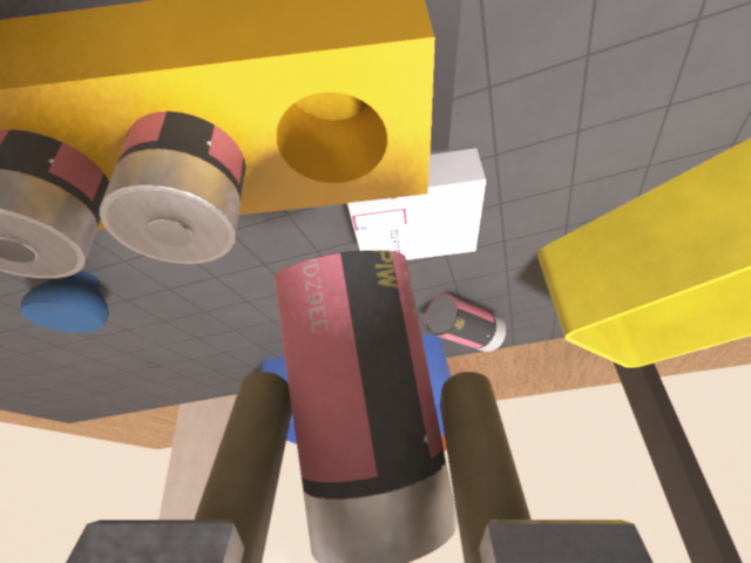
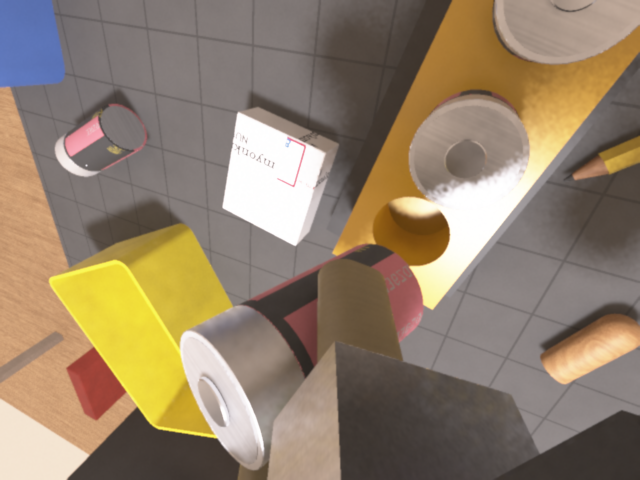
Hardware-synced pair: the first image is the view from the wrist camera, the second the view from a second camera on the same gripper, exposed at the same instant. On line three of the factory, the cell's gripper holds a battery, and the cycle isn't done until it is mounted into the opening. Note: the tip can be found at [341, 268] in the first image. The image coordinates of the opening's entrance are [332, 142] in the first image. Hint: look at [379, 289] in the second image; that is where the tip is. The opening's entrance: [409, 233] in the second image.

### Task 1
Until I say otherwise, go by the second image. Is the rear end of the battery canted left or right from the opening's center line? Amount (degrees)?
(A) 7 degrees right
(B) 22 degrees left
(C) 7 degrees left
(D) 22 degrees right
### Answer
B
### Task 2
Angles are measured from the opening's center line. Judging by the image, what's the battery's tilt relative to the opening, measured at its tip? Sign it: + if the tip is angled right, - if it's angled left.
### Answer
22°
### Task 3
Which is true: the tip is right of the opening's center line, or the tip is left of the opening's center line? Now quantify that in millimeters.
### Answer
Left, 2.4 mm
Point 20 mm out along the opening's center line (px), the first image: [333, 191]
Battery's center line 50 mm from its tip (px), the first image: [376, 479]
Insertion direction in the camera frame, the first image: [-0.06, -0.85, 0.52]
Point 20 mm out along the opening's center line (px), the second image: [401, 255]
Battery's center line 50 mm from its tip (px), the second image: [257, 372]
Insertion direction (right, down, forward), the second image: [0.38, -0.44, 0.81]
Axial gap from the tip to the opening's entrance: 44.2 mm
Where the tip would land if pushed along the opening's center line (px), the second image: [403, 233]
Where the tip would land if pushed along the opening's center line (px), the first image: [338, 148]
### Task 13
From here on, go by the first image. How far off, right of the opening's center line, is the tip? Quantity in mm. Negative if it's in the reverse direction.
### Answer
1.6
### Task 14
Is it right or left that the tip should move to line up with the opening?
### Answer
Left
